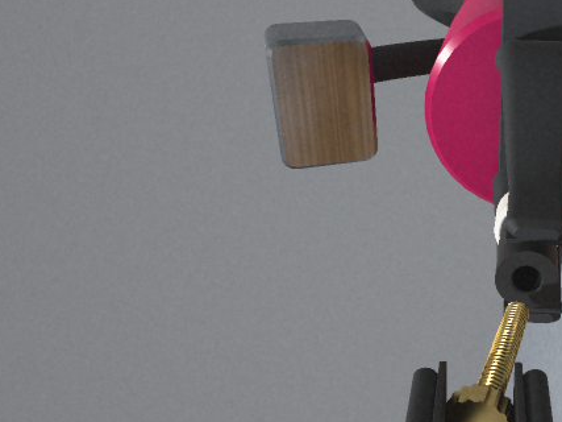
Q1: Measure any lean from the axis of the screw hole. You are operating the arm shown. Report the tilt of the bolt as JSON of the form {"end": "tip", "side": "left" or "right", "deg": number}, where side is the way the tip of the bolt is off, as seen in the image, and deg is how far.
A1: {"end": "tip", "side": "right", "deg": 9}
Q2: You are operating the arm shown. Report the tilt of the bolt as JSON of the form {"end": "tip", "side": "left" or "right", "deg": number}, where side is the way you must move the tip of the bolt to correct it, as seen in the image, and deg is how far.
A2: {"end": "tip", "side": "left", "deg": 9}
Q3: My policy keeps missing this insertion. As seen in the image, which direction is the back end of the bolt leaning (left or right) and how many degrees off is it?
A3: Left, 9 degrees
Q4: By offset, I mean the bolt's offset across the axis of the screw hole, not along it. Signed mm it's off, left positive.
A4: 1.6 mm
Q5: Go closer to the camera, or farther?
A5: Closer.
